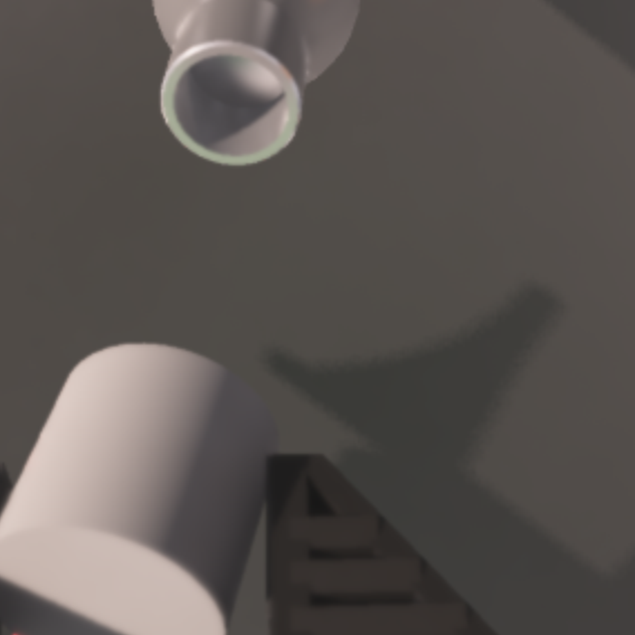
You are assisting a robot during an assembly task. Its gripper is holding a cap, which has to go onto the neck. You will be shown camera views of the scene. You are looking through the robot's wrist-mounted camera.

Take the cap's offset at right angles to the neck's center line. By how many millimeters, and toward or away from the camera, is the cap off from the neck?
13.2 mm away from the camera.
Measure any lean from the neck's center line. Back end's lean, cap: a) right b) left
b
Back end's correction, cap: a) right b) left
a
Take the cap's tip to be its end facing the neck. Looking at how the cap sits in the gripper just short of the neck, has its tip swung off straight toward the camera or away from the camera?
Its tip has swung 3° toward the camera.
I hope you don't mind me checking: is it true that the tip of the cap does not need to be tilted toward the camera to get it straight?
Yes
